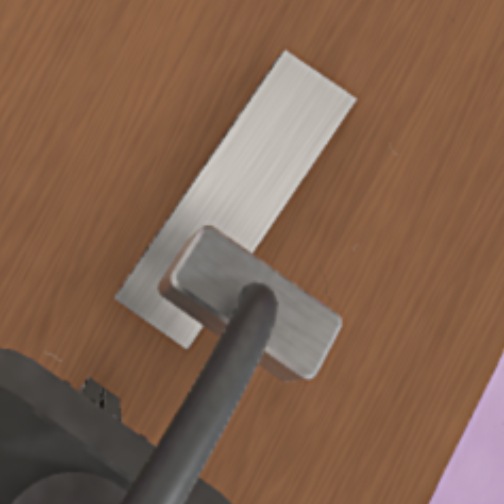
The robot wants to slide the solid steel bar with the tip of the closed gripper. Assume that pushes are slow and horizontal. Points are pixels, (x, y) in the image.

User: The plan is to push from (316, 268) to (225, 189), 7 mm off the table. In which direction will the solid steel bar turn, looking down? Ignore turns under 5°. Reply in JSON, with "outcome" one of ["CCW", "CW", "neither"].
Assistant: {"outcome": "neither"}
